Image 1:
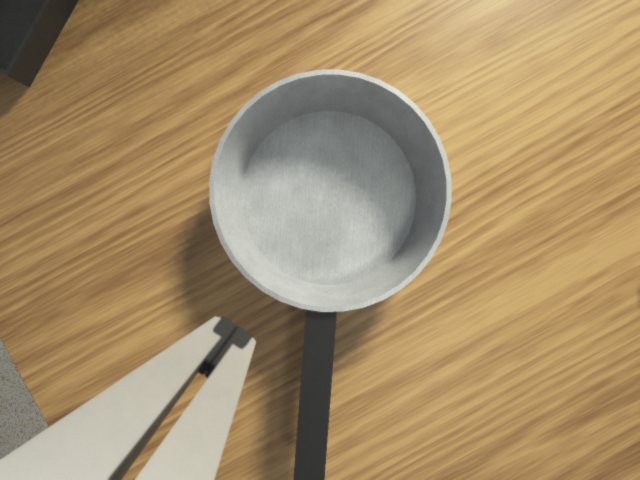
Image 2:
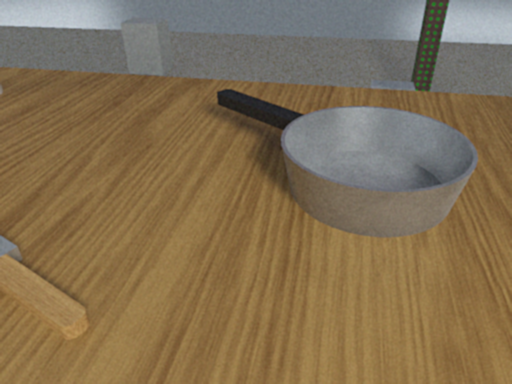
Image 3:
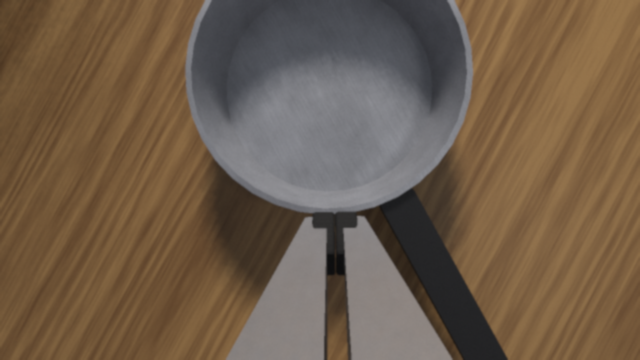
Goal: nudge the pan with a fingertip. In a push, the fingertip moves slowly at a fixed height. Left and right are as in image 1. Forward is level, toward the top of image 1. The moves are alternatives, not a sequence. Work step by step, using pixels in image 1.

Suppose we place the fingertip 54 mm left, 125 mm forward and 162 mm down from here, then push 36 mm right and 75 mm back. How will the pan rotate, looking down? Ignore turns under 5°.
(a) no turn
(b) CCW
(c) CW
Center of mass: [328, 206]
Path: [211, 130] to [256, 223]
Looking along the push, its line passes 58 mm right of the center of mass.
Pushing on the right turns it counterclockwise.
Answer: b

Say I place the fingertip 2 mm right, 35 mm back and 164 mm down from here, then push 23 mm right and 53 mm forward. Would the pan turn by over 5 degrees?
Center of mass: [328, 206]
Path: [281, 328] to [309, 262]
Looking along the push, its line passes 3 mm right of the center of mass.
That leaves almost no lever to turn it.
Answer: No.

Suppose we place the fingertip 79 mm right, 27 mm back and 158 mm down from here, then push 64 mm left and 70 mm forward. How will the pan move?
Center of mass: [328, 206]
Path: [377, 320] to [296, 231]
Looking along the push, its line passes 32 mm left of the center of mass.
Pushing on the left turns it clockwise.
Answer: It slides, and turns clockwise by about 35° (seen from above).
